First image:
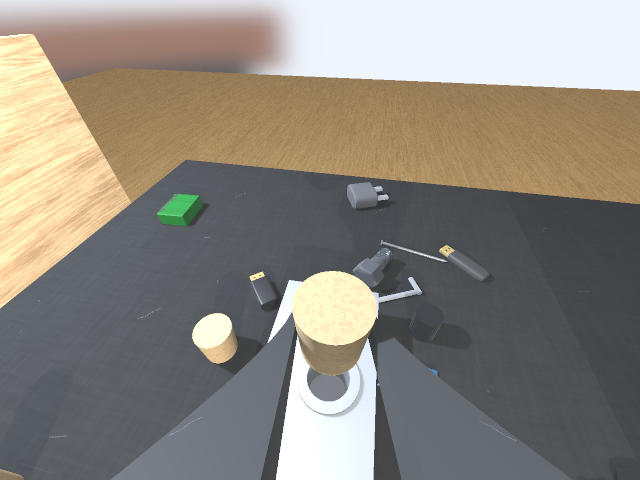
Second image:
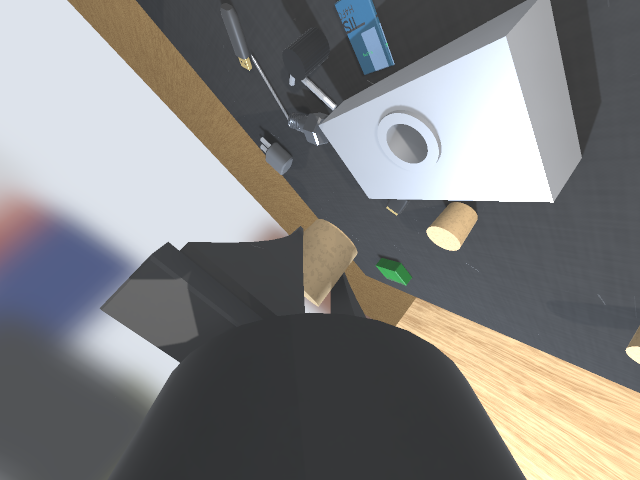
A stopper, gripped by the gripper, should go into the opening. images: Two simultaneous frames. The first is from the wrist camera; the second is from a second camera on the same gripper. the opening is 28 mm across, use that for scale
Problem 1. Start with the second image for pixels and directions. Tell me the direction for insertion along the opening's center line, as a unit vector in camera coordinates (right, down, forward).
[0.65, -0.73, 0.23]

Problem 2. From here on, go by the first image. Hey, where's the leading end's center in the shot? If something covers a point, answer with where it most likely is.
(331, 343)

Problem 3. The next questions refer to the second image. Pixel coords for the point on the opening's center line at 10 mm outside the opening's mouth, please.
(396, 155)

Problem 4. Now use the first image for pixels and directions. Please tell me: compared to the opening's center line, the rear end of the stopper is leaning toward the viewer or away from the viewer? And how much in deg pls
Toward, 1 degree

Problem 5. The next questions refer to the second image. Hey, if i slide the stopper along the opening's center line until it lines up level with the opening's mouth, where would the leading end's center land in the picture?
(423, 137)

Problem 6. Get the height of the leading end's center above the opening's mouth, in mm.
75.9 mm

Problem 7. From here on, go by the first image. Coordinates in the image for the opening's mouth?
(328, 377)

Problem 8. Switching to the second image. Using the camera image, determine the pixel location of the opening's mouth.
(406, 144)

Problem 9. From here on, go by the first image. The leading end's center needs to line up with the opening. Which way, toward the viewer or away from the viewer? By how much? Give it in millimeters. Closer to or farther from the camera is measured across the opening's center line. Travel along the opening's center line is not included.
Away, 14.0 mm

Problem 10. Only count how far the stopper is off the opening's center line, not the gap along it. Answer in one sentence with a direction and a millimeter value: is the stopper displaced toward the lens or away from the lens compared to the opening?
It is displaced 14.0 mm toward the lens.

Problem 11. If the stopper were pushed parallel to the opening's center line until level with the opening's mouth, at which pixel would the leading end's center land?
(327, 401)

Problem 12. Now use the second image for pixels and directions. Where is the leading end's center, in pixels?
(335, 237)

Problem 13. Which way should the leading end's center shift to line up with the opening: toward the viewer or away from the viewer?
Away
